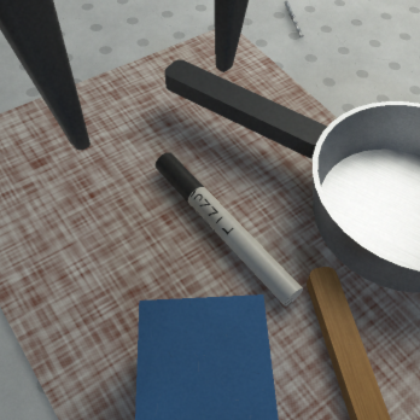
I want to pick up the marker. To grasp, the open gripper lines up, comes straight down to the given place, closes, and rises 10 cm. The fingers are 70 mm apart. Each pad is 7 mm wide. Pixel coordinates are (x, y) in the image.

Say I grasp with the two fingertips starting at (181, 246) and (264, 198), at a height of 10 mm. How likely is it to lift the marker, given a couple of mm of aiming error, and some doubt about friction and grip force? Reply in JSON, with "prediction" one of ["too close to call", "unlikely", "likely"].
{"prediction": "too close to call"}
